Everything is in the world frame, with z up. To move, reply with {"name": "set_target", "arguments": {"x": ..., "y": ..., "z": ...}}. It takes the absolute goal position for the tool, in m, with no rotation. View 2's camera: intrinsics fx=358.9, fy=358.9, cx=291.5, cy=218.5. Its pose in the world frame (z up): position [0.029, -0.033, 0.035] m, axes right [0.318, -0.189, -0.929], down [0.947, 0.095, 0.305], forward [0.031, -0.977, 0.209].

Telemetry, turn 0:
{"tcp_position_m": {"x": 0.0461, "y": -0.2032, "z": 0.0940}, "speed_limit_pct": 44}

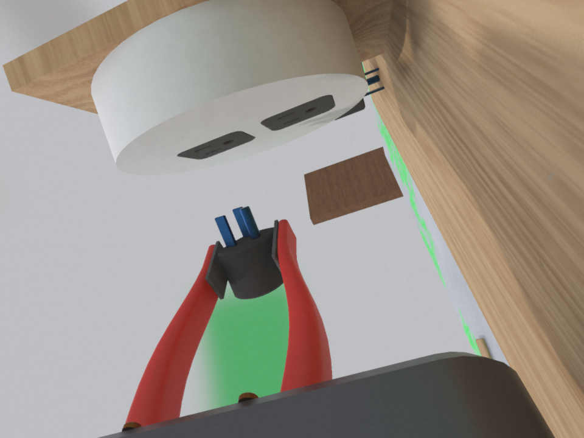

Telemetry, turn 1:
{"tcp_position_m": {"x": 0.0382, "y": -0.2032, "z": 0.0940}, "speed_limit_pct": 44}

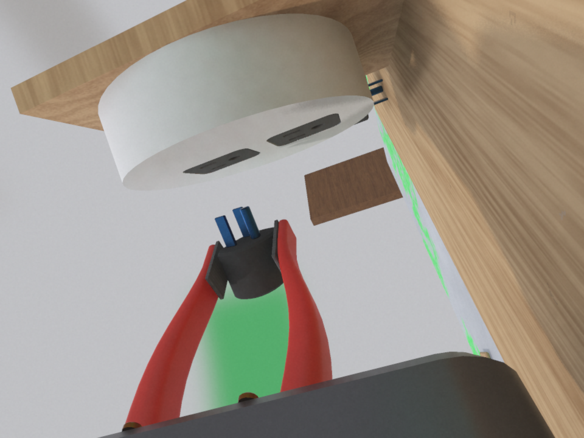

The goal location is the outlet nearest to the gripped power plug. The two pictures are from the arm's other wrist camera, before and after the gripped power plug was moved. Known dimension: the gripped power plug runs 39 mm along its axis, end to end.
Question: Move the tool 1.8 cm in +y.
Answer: {"name": "set_target", "arguments": {"x": 0.0382, "y": -0.1852, "z": 0.0940}}

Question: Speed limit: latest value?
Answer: 44%

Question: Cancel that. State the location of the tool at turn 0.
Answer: {"x": 0.0461, "y": -0.2032, "z": 0.0940}
